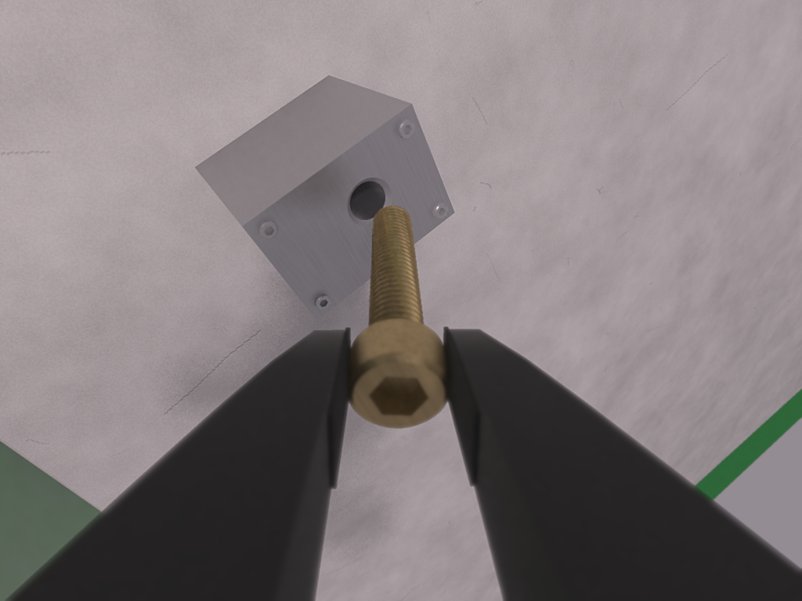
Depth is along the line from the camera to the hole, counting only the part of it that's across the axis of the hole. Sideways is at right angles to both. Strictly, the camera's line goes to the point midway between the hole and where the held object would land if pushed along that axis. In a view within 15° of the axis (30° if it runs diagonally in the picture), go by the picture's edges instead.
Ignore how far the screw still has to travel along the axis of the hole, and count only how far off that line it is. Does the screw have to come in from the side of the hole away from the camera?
No
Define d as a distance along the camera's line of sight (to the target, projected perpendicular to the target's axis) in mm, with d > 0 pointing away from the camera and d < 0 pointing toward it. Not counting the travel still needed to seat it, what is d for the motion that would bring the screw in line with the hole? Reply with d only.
3.2
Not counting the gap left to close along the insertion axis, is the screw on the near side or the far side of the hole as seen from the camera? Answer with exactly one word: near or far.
near
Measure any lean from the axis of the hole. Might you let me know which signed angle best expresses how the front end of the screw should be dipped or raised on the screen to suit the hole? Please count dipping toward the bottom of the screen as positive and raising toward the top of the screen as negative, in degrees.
+19°
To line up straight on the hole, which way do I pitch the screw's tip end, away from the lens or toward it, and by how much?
Toward the lens, 23°
